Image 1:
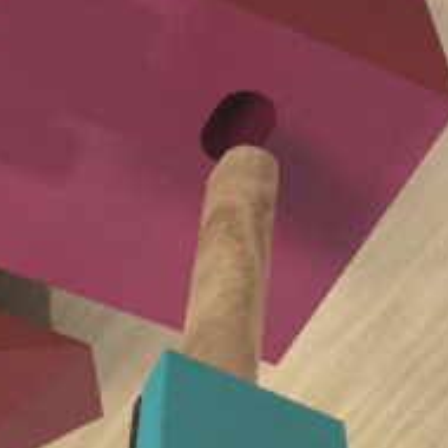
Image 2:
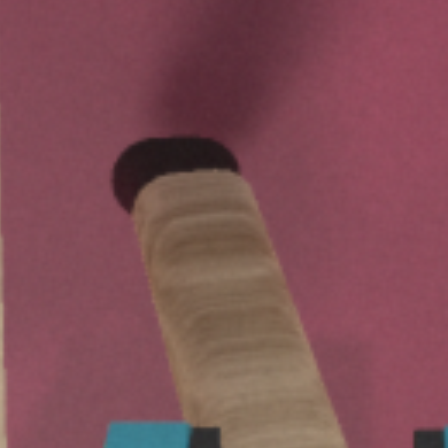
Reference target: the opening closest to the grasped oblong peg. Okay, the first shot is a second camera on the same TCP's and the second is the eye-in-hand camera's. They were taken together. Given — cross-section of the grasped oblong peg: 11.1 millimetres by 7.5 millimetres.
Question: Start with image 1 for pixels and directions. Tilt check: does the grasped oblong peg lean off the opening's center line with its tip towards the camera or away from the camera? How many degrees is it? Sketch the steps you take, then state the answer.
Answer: Tip at [243, 173]
30 mm back along its center line: [219, 355]
If it were straight, that would be at [260, 337]
The difference has a component of 16.6 px away from the camera
At about 6.77 px/mm, that's 16.6 / 6.77 = 2.5 mm
Its back end leans asin(2.5 / 30) = 5° that way, so its tip points towards the camera
Final answer: towards, 5 degrees

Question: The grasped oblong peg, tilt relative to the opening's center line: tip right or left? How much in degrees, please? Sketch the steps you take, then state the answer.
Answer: Tip at [243, 173]
30 mm back along its center line: [219, 355]
If it were straight, that would be at [260, 337]
The difference has a component of 42.0 px left
At about 9.04 px/mm, that's 42.0 / 9.04 = 4.6 mm
Its back end leans asin(4.6 / 30) = 9° that way, so its tip points right
Final answer: right, 9 degrees

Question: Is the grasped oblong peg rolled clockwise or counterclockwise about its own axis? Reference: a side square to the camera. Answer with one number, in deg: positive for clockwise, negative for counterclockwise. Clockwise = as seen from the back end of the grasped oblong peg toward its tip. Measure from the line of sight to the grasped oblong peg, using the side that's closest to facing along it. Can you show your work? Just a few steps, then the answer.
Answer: Across its tip, its midline runs from [221, 163] to [264, 183]
Square to the camera, that would run from [219, 170] to [267, 176]
So it's rolled about 22° clockwise
Final answer: +22

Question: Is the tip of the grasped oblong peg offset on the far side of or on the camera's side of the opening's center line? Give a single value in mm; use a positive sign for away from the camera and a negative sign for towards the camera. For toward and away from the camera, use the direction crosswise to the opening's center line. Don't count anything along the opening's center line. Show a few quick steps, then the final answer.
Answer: Image 1: tip at [243, 173], opening at [238, 128]
Image 2: tip at [192, 205], opening at [176, 179]
Let g be the gap along the axis, d the offset away from image 1's camera, and s the offset to the right in image 1
s ≈ 0.0 mm
In image 1 it looks 5.9 mm out along the axis: 0.57 g + 0.82 d = 5.9
In image 2 it looks 2.3 mm out along the axis: 0.41 g - 0.5 d - 0.76 s = 2.3
Solving: g = 7.8 mm, d = 1.8 mm
Final answer: +1.8
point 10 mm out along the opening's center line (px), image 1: [243, 173]
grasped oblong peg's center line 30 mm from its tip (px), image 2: [253, 400]
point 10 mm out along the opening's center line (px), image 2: [175, 226]
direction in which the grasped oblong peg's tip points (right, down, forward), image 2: [-0.24, -0.32, 0.92]
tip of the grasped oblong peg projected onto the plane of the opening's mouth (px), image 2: [192, 169]
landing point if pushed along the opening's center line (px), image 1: [239, 139]
